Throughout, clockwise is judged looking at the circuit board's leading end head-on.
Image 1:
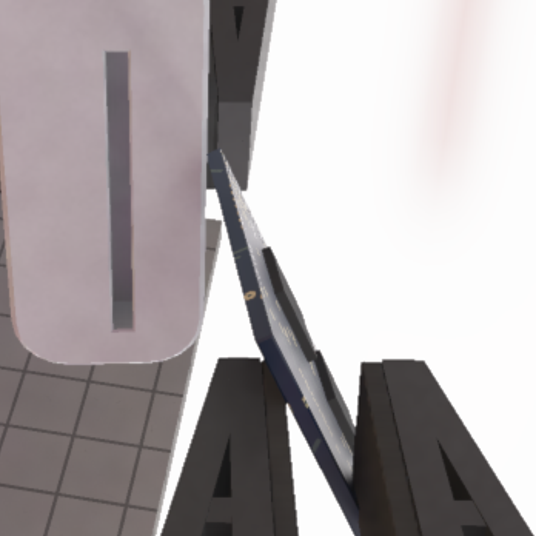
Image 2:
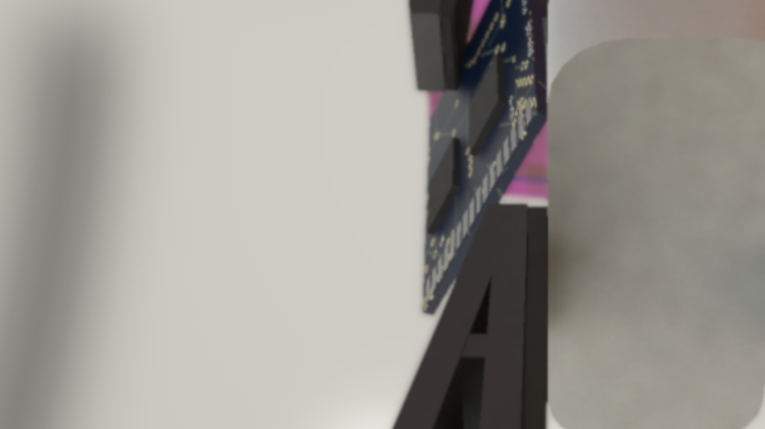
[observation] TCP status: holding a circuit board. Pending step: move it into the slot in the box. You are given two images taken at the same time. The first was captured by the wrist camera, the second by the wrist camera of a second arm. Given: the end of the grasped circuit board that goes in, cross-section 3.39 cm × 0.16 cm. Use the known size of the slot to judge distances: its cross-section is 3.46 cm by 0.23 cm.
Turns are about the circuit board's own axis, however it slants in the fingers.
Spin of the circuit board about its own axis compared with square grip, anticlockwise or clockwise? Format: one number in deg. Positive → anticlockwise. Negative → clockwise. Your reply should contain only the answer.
-24.4

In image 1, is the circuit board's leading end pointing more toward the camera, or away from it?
away

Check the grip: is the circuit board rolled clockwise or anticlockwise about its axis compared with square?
clockwise
